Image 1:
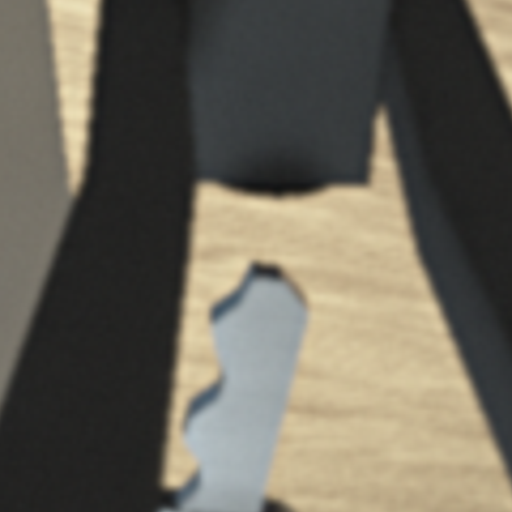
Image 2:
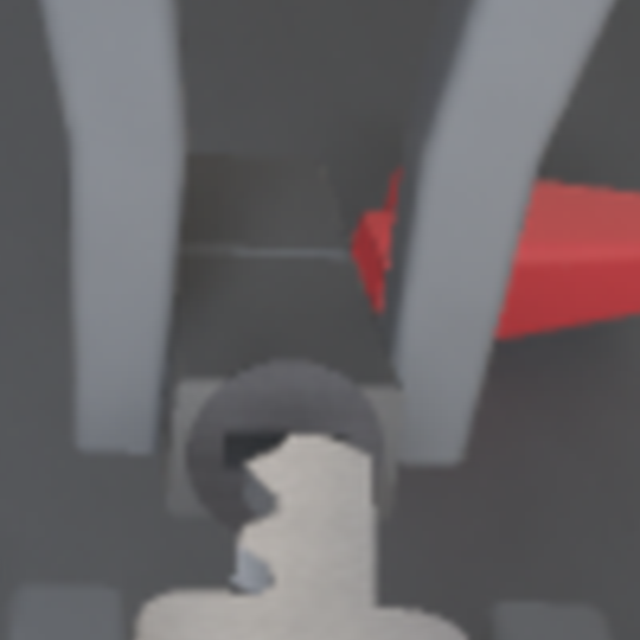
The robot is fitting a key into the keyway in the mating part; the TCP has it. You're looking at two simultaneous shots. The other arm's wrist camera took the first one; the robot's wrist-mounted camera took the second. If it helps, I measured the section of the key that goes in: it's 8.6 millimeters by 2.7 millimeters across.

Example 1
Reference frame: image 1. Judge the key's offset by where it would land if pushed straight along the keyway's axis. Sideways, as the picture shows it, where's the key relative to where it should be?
Too far right
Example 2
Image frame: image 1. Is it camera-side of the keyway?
Yes.
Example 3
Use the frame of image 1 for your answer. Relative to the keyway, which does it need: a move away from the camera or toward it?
away
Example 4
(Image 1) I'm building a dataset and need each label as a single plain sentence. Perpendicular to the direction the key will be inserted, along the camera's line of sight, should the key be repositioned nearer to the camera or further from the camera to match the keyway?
It should be repositioned further from the camera.
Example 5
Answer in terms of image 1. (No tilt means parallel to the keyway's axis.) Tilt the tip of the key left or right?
Left
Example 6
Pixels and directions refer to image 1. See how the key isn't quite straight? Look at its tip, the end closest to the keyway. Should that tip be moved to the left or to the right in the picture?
Left
